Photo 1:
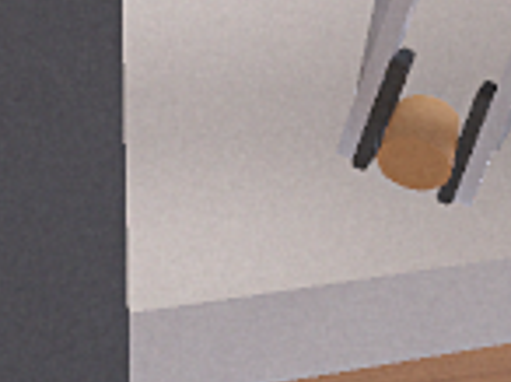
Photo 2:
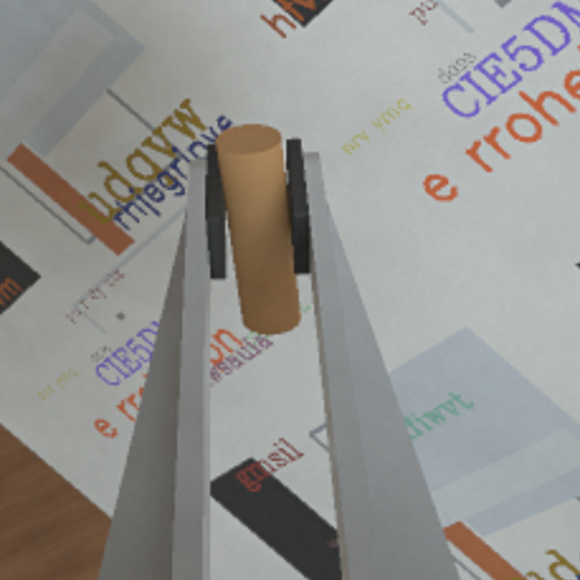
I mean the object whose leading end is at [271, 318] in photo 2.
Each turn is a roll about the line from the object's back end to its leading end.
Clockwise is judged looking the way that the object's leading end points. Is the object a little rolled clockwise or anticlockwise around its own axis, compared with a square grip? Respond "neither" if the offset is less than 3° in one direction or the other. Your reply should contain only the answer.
Clockwise

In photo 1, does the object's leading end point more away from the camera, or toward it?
Toward
